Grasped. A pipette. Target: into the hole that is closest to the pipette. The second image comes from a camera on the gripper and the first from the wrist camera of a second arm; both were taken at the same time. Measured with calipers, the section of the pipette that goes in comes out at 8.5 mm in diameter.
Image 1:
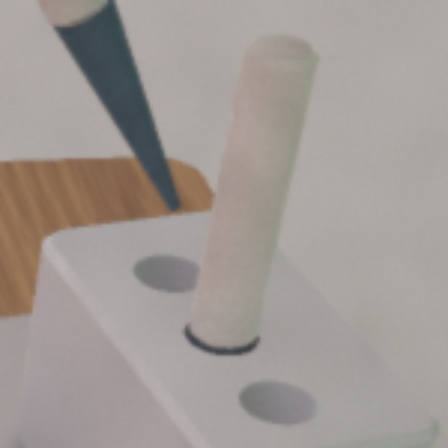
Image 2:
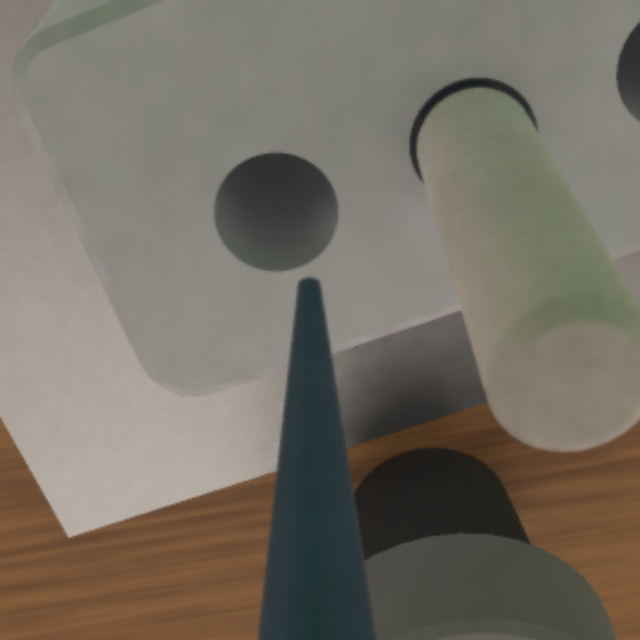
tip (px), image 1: (175, 207)
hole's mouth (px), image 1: (169, 273)
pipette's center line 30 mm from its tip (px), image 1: (87, 20)
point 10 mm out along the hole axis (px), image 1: (181, 209)
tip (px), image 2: (309, 284)
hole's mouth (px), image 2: (276, 213)
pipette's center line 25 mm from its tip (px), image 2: (316, 602)
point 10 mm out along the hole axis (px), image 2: (275, 260)
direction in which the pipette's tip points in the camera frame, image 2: [-0.01, -0.88, 0.47]
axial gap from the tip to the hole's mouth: 0.0115 m
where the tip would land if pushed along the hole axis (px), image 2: (306, 227)
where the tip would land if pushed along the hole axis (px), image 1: (161, 282)
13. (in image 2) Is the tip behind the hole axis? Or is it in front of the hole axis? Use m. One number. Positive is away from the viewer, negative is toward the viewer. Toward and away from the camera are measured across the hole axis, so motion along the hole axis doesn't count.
0.0013
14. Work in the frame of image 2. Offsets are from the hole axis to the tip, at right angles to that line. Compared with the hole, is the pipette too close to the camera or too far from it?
Too far
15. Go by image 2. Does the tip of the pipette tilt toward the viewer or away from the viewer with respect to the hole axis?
toward
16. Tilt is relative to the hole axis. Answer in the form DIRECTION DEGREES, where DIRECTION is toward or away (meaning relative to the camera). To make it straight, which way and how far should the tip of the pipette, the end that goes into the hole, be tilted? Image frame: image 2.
away 31
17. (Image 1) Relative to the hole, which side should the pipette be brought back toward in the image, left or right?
Right
